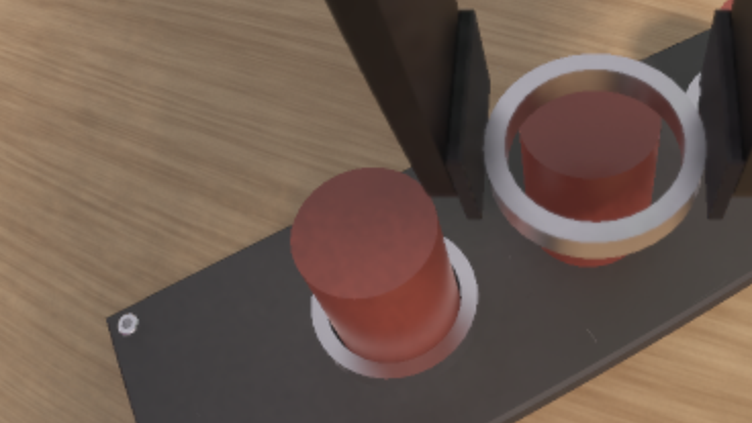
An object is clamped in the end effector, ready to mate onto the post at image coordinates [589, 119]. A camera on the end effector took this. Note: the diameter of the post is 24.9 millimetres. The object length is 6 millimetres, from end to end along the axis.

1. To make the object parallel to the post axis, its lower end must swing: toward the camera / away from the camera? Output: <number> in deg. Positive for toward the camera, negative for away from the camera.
4.3

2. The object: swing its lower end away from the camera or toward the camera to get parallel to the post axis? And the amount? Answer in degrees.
toward, 4.3°

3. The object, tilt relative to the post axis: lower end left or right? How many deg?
right, 0.8°

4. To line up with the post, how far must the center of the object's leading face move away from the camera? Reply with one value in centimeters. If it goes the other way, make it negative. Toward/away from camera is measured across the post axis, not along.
1.74

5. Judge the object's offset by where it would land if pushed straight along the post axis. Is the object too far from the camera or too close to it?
Too close to the camera, by 17.4 mm.
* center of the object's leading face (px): (594, 161)
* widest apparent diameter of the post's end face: 142 px
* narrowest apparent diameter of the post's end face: 111 px
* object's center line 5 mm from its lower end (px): (594, 143)
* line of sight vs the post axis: 38.4°
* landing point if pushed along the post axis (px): (593, 203)
